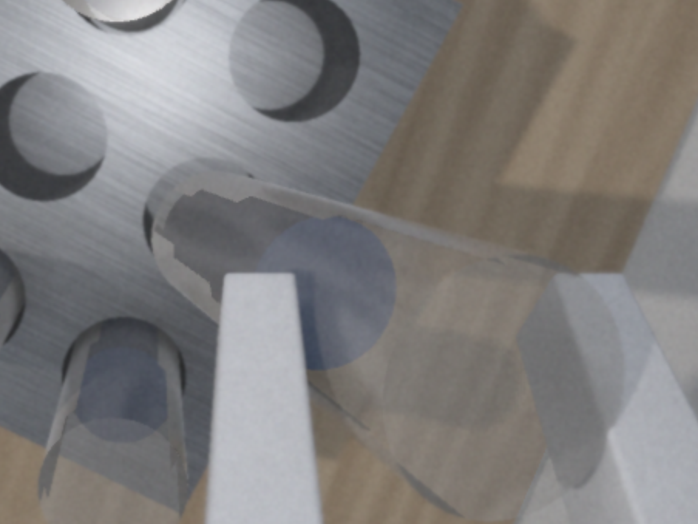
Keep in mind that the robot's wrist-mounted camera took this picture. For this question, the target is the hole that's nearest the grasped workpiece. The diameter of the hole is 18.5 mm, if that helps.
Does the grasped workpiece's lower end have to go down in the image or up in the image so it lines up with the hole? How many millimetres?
Down, 1.0 mm
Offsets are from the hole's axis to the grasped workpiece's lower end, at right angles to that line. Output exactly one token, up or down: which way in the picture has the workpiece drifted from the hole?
up
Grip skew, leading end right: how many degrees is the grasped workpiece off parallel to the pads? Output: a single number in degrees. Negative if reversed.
-13
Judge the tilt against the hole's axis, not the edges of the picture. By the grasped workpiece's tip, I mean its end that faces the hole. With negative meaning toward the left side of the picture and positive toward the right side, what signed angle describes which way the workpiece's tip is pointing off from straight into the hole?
-13°
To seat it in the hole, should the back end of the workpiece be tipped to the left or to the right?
left
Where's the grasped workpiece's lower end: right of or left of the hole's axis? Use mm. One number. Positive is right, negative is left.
0.0
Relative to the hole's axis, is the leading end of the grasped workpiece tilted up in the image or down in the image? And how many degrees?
Down, 3 deg
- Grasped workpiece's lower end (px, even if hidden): [213, 234]
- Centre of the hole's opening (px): [206, 221]
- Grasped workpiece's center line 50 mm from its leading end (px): [410, 338]
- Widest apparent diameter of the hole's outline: 128 px
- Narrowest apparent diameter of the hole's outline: 125 px
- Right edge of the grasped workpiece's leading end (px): [268, 232]
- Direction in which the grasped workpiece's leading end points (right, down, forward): [-0.23, -0.09, 0.97]
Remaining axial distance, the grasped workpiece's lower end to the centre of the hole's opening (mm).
Hard to tell from nearly end-on: roughly 5 to 19 mm. A side view would settle it.
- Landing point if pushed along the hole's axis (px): [206, 214]
